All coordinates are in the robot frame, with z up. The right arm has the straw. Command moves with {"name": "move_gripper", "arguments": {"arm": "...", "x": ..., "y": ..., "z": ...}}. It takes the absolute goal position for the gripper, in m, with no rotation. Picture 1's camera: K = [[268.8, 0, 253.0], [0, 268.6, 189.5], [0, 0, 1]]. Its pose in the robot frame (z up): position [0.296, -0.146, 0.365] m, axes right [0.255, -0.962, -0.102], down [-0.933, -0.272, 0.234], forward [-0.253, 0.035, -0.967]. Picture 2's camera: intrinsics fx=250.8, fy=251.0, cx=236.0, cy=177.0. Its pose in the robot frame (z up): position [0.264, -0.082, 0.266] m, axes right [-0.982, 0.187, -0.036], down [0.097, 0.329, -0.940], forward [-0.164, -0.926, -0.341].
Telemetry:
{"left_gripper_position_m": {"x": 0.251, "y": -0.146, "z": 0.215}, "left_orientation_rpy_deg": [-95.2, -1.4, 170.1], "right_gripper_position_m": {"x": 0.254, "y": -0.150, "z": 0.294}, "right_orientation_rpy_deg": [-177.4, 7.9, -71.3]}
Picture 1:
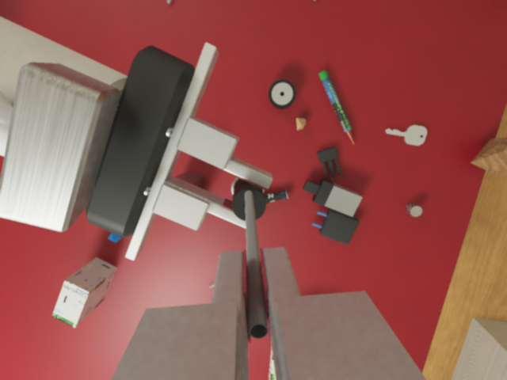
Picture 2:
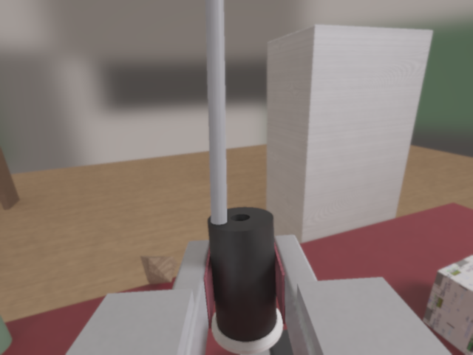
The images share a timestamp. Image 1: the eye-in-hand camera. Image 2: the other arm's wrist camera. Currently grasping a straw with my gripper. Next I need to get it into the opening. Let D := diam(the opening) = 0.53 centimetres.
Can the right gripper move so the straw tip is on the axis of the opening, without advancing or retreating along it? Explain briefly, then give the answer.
Now at {"x": 0.254, "y": -0.150, "z": 0.294}
Move by {"x": -0.006, "y": -0.002, "z": 0.000}
x: 0.254 - 0.006 = 0.248
y: -0.150 - 0.002 = -0.152
z: 0.294 + 0.000 = 0.294
=> {"name": "move_gripper", "arguments": {"arm": "right", "x": 0.248, "y": -0.152, "z": 0.294}}
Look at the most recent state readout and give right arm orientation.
[-177.4, 7.9, -71.3]
